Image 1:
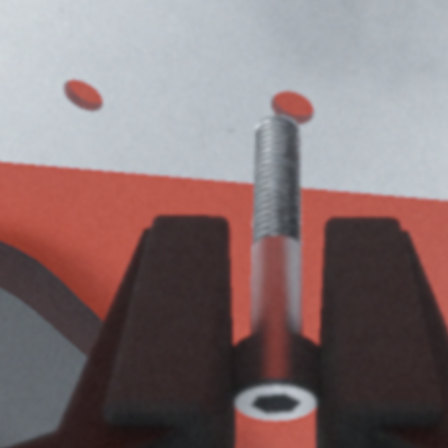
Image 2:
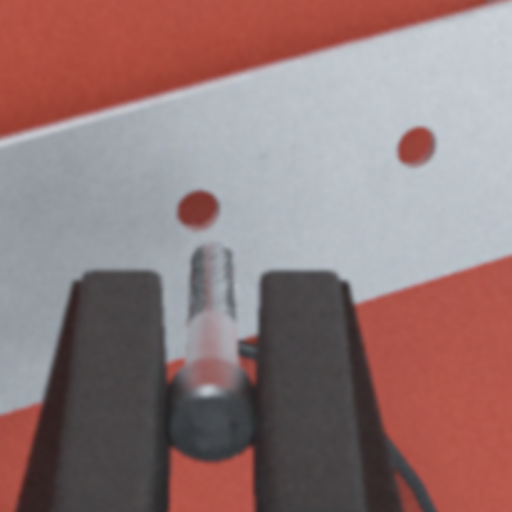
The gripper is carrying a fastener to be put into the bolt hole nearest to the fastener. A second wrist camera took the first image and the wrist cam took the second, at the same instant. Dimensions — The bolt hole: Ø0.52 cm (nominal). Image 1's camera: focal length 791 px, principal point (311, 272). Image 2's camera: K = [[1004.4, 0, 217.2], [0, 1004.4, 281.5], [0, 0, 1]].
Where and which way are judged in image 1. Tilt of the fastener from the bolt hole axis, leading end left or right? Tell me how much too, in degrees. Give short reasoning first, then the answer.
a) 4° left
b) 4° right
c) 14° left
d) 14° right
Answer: Leading end at (277, 130)
30 mm back along its center line: (275, 385)
If it were straight, that would be at (185, 376)
The difference has a component of 87.3 px right
At about 11.67 px/mm, that's 87.3 / 11.67 = 7.5 mm
Its rear end leans asin(7.5 / 30) = 14° that way, so its leading end points left
Final answer: c
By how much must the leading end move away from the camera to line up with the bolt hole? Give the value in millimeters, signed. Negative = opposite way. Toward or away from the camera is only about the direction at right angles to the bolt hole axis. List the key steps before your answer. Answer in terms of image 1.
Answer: Image 1: leading end at (277, 130), bolt hole at (292, 108)
Image 2: leading end at (212, 260), bolt hole at (198, 211)
Let g be the gap along the axis, d the offset away from image 1's camera, and s the offset to the right in image 1
s ≈ -0.6 mm
In image 1 it looks 2.7 mm out along the axis: 0.72 g + 0.69 d = 2.7
In image 2 it looks 5.4 mm out along the axis: 0.44 g - 0.65 d - 0.62 s = 5.4
Solving: g = 6.8 mm, d = -3.2 mm
Final answer: 3.2
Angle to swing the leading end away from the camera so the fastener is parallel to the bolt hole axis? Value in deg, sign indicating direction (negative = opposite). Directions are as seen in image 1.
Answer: -4
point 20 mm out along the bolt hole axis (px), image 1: (241, 244)
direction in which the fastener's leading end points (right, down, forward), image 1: [-0.02, -0.83, 0.56]
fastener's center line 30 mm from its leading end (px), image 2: (211, 417)
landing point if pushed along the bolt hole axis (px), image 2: (197, 236)
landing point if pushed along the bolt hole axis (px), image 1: (294, 87)
